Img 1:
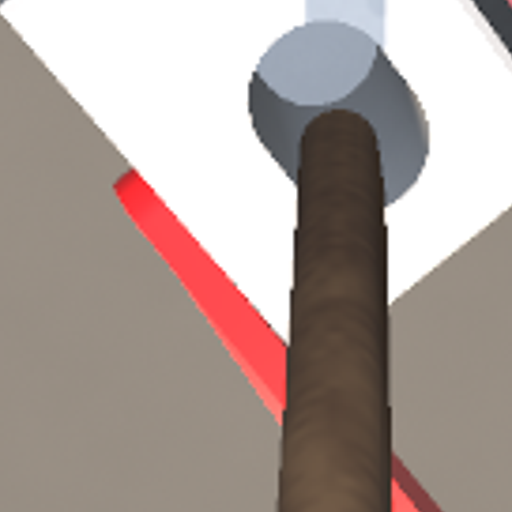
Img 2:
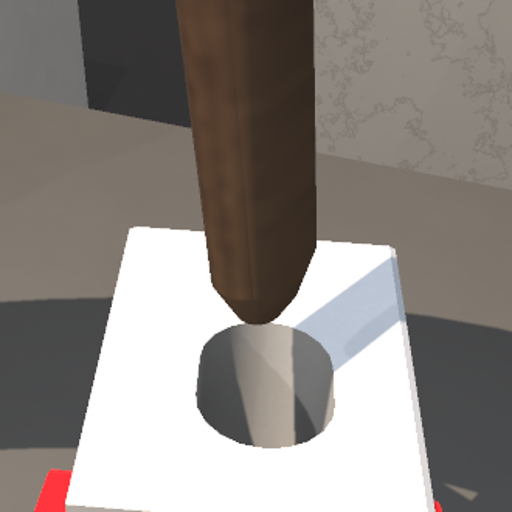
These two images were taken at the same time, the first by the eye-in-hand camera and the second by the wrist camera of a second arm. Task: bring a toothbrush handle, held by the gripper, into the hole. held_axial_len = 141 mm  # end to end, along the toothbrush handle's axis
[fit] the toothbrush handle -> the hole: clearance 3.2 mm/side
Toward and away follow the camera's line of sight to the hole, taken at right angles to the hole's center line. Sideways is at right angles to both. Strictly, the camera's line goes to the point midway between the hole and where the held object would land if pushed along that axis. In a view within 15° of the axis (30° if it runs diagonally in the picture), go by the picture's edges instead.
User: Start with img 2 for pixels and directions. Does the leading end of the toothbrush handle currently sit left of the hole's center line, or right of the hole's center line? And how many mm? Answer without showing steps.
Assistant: Left, 0.7 mm
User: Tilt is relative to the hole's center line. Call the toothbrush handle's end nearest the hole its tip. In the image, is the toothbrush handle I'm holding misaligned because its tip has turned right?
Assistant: Yes
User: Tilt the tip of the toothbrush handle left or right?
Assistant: Left
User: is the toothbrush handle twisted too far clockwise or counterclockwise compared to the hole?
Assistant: clockwise
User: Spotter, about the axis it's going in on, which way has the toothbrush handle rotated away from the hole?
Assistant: Clockwise
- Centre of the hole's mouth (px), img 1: (339, 121)
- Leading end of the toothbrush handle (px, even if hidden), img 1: (343, 156)
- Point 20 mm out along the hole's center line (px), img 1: (369, 194)
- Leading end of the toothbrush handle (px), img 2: (267, 301)
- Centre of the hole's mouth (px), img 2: (265, 380)
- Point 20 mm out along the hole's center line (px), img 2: (293, 176)
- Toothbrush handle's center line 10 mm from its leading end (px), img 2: (260, 192)
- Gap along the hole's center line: 8.6 mm
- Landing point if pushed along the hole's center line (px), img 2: (257, 379)
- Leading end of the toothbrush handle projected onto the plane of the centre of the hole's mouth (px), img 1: (332, 126)
